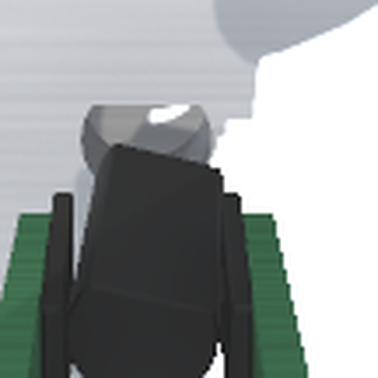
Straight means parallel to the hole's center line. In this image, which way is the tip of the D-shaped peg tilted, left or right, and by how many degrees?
Right, 3 degrees
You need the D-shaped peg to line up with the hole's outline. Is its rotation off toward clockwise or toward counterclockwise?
It's off toward clockwise.
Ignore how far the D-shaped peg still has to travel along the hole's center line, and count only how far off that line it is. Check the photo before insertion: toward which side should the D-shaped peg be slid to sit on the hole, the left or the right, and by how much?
The left, 1.3 mm
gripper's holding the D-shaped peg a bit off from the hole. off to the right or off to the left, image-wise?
to the right
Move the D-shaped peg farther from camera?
No
